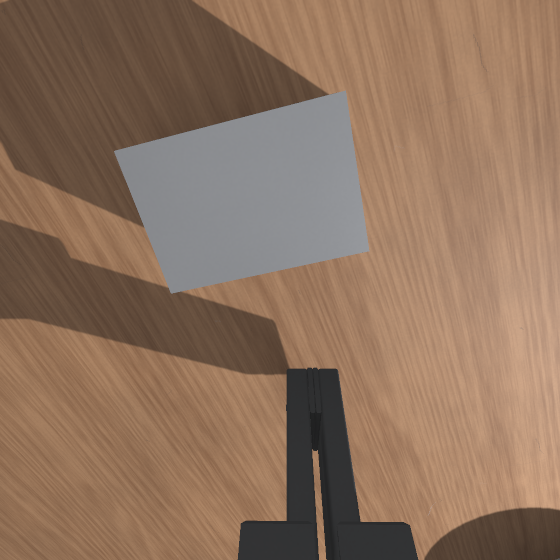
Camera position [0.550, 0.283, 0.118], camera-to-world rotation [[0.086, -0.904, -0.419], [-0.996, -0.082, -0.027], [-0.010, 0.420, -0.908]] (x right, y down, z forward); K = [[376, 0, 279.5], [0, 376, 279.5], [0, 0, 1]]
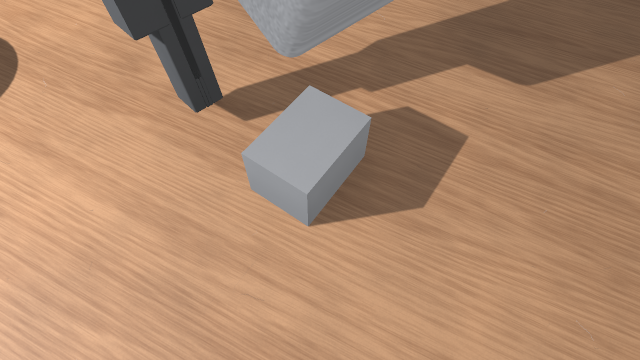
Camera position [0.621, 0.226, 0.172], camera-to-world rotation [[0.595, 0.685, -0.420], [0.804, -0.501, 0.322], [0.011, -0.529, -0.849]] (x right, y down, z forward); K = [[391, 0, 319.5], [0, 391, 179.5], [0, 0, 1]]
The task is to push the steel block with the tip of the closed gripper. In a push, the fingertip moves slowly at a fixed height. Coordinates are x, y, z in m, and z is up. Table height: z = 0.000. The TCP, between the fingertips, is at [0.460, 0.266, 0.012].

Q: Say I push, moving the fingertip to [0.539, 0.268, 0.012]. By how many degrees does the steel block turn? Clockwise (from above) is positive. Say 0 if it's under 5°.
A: -49

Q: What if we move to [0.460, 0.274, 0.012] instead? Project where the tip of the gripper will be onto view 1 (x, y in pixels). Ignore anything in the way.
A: [287, 385]

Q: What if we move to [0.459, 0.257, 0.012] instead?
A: [333, 392]
